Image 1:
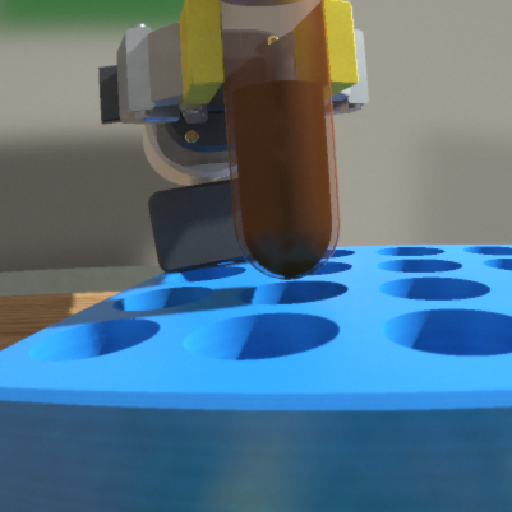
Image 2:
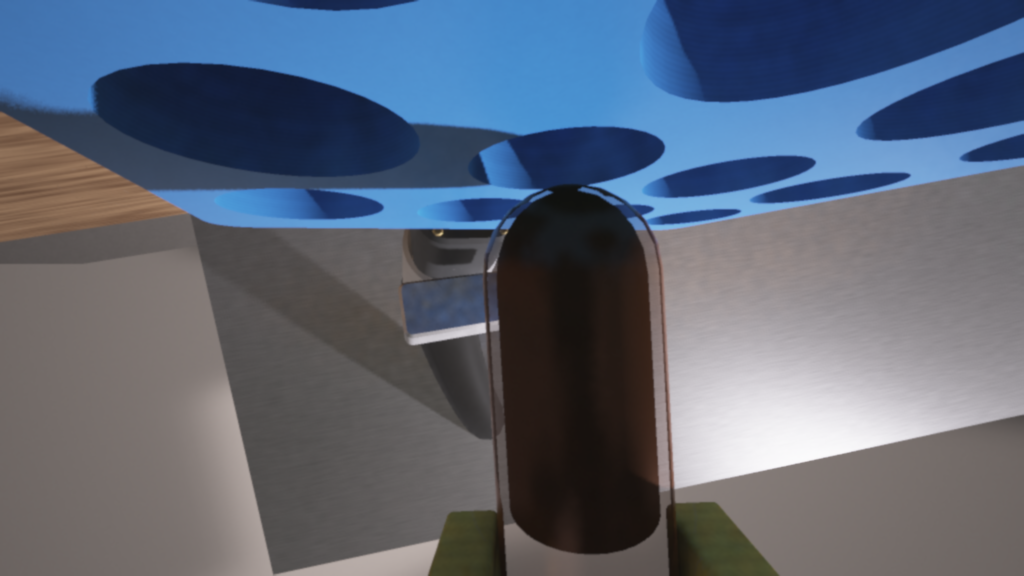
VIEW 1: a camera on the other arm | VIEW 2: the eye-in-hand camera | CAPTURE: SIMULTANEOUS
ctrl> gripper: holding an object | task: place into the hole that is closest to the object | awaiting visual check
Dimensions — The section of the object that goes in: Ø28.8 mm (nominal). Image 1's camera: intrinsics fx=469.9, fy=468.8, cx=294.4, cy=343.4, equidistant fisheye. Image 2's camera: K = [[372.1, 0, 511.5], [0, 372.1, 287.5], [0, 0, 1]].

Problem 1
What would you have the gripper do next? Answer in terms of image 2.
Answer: It's lined up and straight, so push it straight in.
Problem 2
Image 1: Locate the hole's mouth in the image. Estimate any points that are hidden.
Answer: (292, 291)
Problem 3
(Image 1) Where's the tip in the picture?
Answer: (291, 278)
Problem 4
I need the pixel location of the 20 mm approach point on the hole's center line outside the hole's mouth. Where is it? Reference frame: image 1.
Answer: (286, 220)
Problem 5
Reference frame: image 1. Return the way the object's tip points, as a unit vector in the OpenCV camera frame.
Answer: [0.07, 0.95, 0.31]
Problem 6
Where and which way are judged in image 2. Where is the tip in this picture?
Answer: (564, 188)
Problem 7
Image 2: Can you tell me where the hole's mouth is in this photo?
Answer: (562, 165)
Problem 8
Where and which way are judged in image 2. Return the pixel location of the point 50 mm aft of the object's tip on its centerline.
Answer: (581, 487)
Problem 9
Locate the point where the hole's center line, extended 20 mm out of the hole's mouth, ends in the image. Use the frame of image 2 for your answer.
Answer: (569, 286)
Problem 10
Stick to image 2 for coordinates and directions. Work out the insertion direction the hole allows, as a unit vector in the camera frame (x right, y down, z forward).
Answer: [-0.06, -1.00, -0.02]
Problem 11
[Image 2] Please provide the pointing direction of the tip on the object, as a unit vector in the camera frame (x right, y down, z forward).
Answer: [-0.06, -1.00, -0.02]
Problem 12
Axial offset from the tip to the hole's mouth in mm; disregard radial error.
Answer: 4 mm
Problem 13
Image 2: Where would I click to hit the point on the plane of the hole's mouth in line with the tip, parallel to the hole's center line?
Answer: (563, 165)
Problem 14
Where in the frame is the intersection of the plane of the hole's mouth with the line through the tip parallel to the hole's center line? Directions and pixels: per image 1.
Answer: (292, 291)
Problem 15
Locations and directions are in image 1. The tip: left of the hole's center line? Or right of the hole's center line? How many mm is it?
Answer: 0 mm
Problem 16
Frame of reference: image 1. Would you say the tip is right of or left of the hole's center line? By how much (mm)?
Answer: 0 mm
